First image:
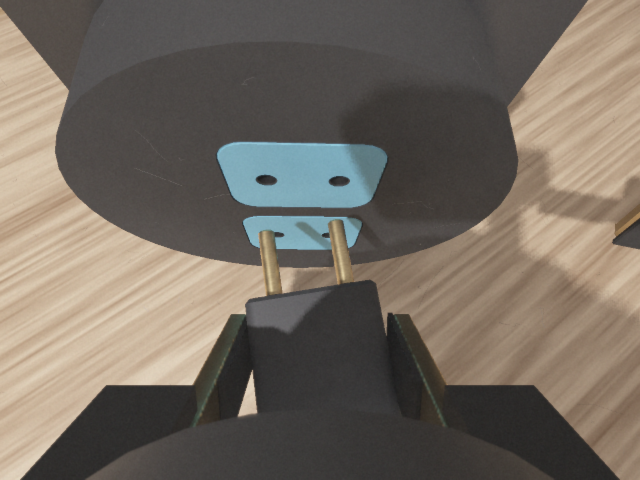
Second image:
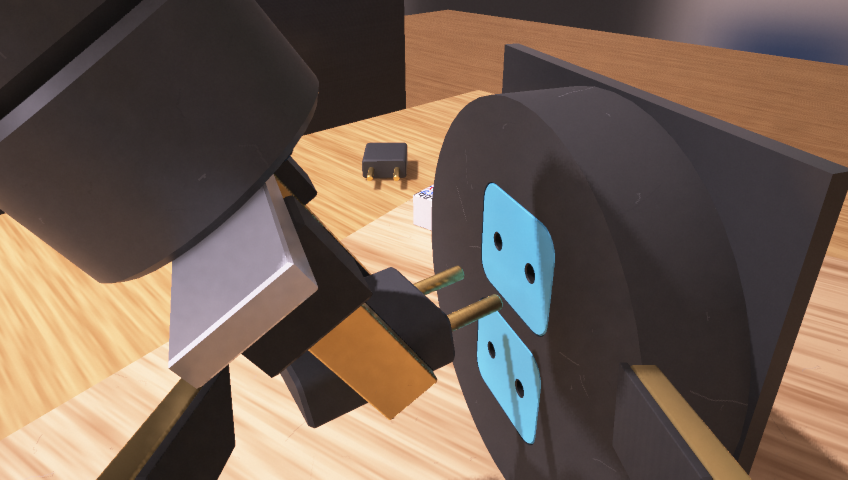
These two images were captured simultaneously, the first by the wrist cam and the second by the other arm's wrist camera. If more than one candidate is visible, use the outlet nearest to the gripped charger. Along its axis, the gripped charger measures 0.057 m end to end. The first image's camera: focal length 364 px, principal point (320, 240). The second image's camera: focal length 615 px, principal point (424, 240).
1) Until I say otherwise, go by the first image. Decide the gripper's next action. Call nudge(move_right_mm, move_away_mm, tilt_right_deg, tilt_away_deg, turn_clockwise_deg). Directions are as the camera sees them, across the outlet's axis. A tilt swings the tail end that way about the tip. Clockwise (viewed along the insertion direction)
nudge(0.5, -7.7, -9, -7, 3)
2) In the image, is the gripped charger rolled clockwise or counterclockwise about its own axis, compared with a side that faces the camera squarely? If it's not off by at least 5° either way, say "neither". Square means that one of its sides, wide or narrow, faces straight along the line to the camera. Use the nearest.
neither
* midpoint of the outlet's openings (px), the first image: (303, 180)
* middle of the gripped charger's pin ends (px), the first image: (300, 226)
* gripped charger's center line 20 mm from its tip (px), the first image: (311, 299)
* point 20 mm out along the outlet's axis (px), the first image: (302, 253)
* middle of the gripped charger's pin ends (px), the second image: (479, 285)
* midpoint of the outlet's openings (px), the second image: (513, 256)
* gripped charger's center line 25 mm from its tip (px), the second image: (399, 320)
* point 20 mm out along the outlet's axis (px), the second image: (445, 269)
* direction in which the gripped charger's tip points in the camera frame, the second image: [0.87, -0.34, 0.36]
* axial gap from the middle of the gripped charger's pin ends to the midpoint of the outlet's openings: 9.6 mm
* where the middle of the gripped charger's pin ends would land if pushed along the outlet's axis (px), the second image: (510, 279)
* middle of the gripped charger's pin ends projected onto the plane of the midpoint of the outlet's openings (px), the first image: (301, 194)
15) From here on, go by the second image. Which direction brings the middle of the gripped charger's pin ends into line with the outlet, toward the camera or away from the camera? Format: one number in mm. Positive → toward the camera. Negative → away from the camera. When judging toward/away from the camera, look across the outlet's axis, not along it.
4.7
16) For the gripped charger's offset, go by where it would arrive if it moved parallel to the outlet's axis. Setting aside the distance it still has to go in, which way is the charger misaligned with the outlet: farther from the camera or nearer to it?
Farther
